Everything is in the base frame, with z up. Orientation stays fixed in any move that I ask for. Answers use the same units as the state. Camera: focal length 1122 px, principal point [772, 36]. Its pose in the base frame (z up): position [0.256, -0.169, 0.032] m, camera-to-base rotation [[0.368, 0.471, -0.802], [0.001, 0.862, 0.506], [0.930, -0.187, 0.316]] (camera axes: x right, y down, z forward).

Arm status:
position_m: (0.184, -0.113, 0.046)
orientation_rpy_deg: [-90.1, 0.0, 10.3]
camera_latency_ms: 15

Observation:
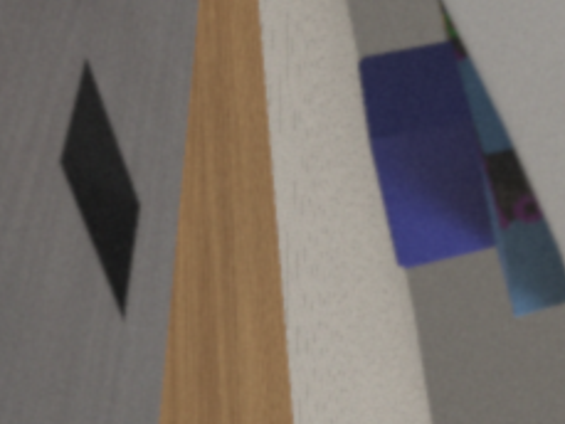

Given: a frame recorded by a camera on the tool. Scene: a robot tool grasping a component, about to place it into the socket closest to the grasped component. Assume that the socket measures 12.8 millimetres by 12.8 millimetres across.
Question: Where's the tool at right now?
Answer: (0.184, -0.113, 0.046)
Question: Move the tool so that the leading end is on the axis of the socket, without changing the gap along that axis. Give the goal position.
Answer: (0.184, -0.116, 0.046)
